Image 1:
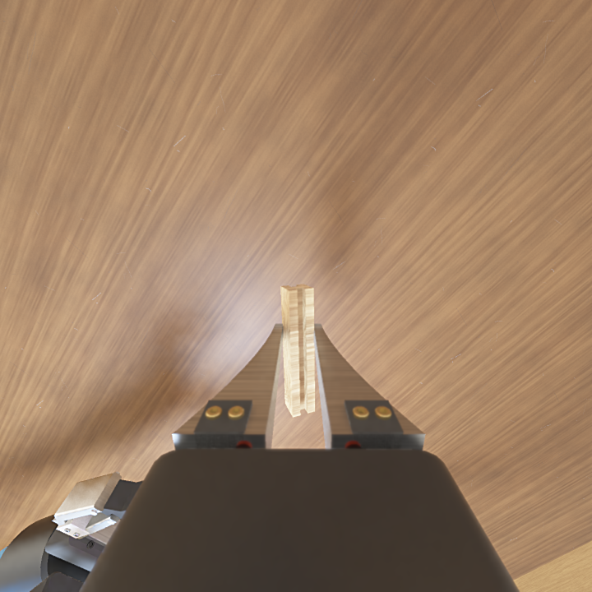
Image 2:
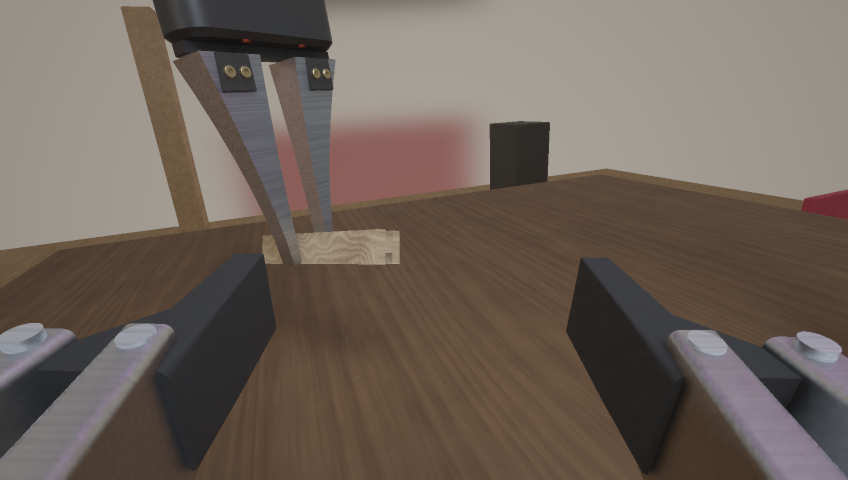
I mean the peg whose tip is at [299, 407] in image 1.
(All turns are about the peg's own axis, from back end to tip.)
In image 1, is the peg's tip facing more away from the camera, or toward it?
away

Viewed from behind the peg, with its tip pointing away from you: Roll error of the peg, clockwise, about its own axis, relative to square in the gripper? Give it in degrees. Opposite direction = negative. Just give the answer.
-21

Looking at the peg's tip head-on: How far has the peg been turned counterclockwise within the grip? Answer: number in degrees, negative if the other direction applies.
-21
